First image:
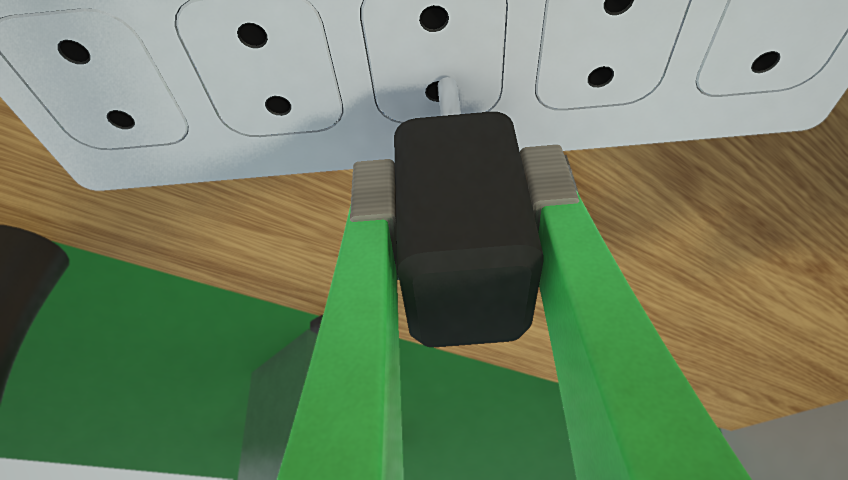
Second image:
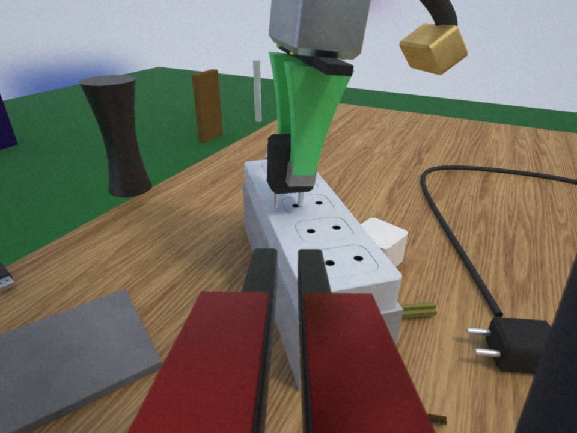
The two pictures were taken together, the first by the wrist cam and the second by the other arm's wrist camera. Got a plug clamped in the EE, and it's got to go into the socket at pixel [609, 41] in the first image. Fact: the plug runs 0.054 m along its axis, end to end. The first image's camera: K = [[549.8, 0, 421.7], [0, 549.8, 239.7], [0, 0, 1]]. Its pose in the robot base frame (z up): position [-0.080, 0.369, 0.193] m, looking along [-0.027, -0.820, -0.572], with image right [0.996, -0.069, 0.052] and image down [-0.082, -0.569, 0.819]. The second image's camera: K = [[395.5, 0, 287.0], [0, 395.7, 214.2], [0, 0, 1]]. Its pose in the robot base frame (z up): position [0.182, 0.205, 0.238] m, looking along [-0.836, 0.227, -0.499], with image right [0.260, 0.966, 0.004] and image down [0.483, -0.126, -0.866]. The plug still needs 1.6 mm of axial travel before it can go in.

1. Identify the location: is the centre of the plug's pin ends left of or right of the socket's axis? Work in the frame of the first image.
Left
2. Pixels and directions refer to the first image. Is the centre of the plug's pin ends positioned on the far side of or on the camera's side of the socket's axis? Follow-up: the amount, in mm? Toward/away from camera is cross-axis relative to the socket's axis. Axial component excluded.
Far side, 6.0 mm
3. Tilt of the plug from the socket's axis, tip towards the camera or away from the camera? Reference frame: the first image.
Away
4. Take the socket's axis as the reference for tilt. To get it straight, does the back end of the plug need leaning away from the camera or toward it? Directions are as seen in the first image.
Away from the camera
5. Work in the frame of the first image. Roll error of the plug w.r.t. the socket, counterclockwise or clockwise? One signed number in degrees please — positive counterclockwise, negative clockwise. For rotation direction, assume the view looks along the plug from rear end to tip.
0
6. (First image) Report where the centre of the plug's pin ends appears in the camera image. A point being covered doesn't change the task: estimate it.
[448, 116]
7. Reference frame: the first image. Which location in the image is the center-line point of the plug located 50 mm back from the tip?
[469, 290]
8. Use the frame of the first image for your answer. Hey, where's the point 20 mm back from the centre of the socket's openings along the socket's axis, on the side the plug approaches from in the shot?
[634, 103]
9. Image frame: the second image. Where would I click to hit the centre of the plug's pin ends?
[288, 206]
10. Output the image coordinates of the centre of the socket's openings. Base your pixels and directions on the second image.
[323, 229]
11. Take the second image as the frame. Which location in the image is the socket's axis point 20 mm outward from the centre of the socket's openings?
[325, 204]
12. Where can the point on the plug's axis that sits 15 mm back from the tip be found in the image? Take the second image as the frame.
[289, 188]
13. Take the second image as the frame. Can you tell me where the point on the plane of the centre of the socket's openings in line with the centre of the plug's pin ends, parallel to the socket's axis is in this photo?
[288, 208]
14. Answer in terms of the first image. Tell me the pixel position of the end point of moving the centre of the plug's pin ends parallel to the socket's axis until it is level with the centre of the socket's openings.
[447, 111]
